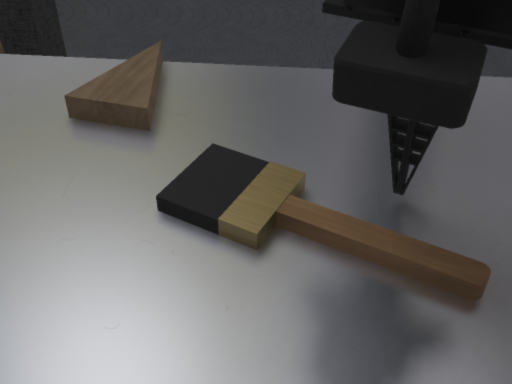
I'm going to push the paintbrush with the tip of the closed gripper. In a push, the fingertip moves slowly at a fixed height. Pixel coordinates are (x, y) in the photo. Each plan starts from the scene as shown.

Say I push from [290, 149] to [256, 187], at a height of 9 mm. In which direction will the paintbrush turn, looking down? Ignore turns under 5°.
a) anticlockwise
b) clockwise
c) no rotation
a

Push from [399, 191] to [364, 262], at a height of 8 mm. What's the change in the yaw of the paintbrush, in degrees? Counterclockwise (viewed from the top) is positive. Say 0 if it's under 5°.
-18

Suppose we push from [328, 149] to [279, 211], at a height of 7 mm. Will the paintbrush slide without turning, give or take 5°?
Yes.

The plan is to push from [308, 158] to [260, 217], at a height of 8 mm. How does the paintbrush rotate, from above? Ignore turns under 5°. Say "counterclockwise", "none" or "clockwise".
counterclockwise

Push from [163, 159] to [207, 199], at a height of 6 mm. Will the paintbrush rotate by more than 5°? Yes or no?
Yes

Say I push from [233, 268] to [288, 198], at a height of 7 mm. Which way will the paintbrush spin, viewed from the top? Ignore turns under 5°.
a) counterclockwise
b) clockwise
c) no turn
c

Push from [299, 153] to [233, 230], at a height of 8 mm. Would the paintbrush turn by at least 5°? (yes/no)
yes

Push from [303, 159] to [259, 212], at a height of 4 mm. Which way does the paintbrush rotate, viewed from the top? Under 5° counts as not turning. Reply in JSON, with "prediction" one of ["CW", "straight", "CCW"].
{"prediction": "CCW"}

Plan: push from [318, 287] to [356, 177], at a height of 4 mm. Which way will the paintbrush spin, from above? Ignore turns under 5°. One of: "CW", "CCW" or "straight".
CCW
